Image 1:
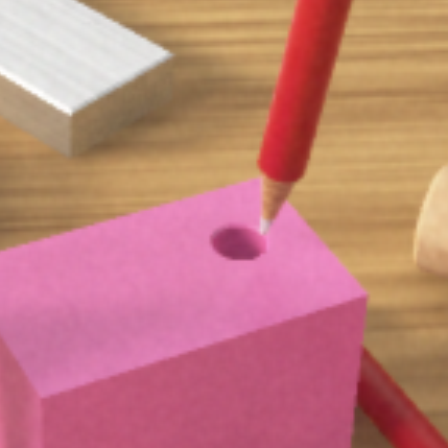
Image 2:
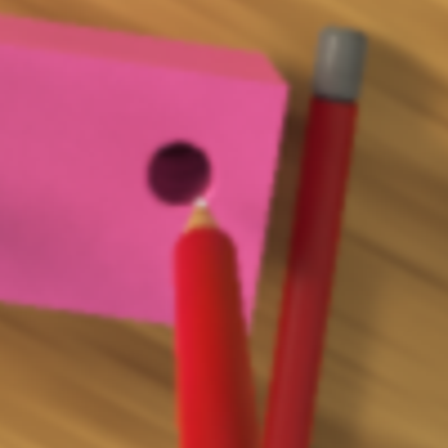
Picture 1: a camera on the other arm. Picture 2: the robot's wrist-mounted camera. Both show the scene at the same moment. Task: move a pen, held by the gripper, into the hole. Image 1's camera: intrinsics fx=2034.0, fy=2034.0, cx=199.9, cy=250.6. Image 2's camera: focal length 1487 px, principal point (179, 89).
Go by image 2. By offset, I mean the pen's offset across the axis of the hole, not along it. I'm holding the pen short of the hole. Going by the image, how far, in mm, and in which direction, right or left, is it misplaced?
2.5 mm, right
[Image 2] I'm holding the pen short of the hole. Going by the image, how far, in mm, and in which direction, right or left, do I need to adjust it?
2.5 mm, left
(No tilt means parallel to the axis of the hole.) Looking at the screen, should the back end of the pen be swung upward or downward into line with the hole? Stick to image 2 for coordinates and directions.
upward
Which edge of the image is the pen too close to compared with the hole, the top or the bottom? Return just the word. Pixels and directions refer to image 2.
bottom
